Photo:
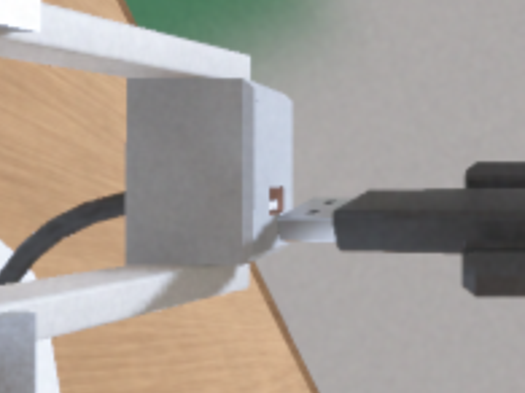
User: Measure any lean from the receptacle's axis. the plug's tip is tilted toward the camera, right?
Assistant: no
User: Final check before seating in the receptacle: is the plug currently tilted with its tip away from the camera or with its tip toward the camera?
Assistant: It is tilted with its tip 24.4° away from the camera.
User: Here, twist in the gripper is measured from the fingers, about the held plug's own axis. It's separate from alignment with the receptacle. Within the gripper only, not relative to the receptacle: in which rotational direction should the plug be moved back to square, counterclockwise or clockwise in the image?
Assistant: Counterclockwise
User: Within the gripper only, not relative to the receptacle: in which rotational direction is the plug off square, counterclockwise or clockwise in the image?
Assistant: Clockwise
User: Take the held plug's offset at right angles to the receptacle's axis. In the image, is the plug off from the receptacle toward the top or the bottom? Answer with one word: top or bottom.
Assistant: bottom
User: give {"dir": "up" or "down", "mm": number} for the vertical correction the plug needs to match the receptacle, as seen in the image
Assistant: {"dir": "up", "mm": 3.4}
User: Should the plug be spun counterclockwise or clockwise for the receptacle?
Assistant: Clockwise
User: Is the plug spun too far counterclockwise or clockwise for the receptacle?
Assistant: Counterclockwise
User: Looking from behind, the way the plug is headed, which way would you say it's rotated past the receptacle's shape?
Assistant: Counterclockwise.
